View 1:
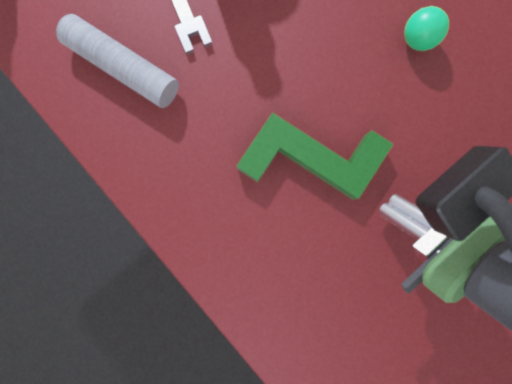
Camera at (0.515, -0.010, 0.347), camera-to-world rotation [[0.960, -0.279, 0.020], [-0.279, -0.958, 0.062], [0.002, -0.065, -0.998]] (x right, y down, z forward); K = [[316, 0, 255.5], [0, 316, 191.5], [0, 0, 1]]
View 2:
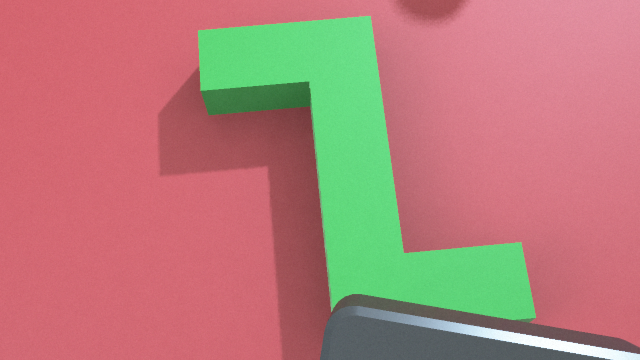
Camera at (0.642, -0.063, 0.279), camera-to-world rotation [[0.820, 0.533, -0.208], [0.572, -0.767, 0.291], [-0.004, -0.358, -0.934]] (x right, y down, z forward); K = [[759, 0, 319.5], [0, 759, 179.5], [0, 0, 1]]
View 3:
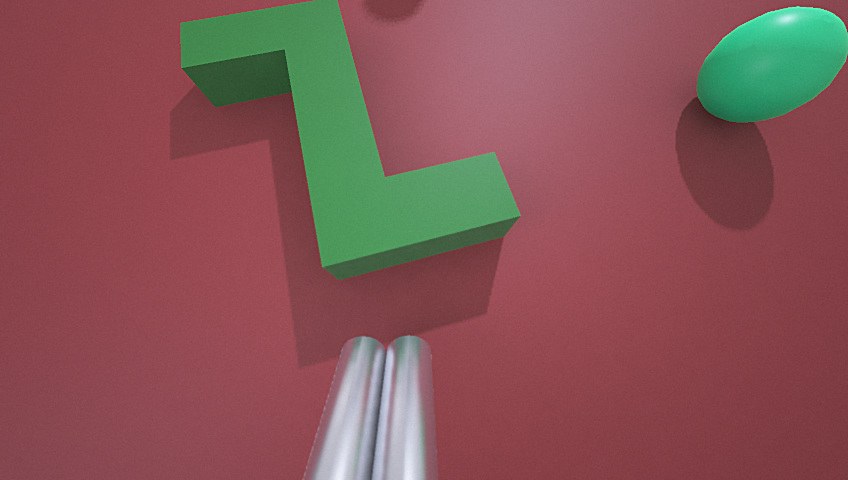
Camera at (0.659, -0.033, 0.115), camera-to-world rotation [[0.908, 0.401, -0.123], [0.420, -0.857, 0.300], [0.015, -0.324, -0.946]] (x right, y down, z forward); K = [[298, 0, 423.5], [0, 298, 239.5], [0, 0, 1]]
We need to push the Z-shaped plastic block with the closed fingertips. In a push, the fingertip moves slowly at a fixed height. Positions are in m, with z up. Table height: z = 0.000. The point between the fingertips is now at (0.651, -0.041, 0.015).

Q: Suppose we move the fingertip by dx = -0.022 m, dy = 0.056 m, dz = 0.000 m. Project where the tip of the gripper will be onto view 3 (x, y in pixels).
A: (402, 183)

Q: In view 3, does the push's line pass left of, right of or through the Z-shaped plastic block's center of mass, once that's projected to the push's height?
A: Right of it

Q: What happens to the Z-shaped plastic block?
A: It slides, and turns counterclockwise by about 10° (seen from above).

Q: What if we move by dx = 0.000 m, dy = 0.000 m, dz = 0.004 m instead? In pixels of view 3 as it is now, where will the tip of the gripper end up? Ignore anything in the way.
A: (386, 354)

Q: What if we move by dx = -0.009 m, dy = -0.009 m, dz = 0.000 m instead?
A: (346, 369)

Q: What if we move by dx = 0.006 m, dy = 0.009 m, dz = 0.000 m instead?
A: (417, 335)
